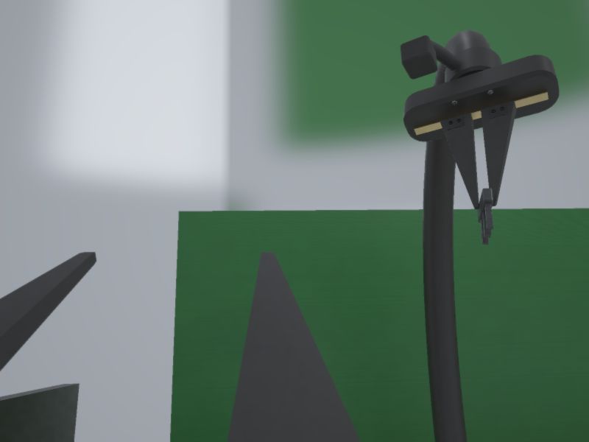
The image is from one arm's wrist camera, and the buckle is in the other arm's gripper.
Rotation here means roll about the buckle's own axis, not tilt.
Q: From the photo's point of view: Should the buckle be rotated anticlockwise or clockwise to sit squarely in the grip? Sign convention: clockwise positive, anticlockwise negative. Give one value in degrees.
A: -21.1

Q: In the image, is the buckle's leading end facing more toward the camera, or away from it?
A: Toward
